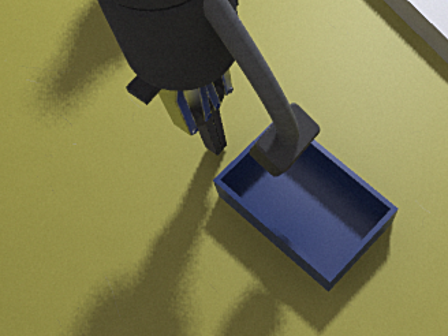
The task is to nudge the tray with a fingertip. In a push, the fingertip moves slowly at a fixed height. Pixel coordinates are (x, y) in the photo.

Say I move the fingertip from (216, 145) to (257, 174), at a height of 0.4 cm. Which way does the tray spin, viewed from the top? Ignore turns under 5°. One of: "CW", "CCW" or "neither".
neither
